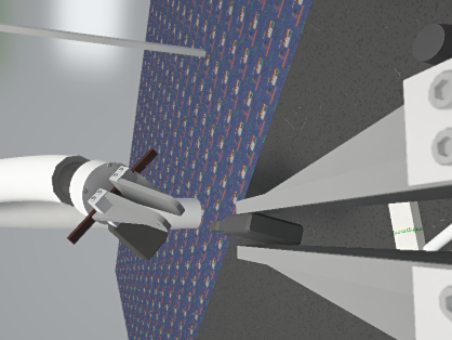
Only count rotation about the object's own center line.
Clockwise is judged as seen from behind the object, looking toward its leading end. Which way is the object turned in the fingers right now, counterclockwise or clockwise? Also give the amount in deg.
clockwise, 15°
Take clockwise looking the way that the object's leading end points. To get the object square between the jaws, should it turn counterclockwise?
yes
